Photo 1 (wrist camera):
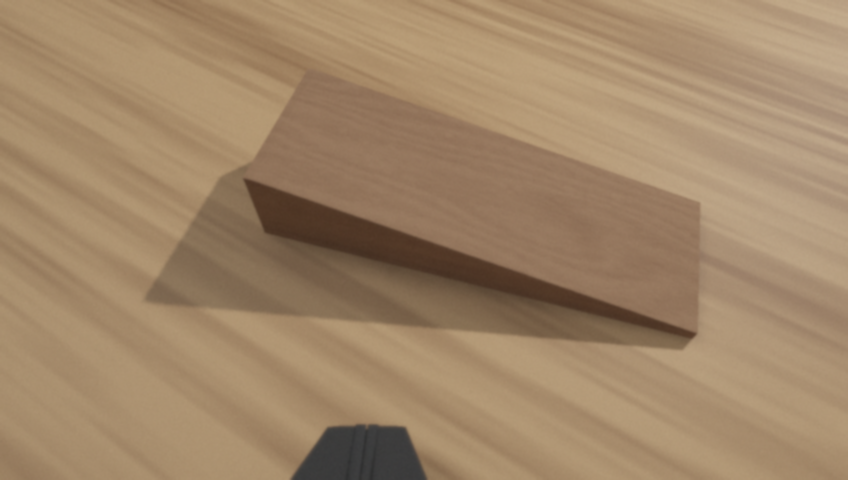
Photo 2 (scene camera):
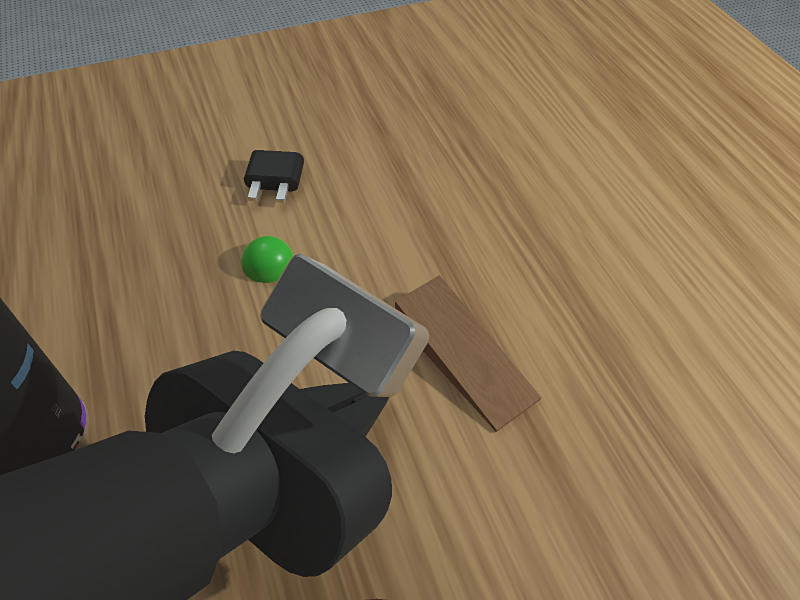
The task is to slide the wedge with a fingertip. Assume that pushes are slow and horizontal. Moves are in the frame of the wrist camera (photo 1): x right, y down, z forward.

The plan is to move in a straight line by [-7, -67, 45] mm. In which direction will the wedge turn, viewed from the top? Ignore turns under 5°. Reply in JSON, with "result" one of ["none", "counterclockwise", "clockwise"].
{"result": "clockwise"}

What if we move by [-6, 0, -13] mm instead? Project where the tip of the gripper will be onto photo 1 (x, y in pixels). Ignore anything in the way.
[324, 465]

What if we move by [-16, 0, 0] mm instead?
[285, 438]

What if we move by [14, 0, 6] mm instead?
[442, 427]

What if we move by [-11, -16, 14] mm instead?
[321, 338]
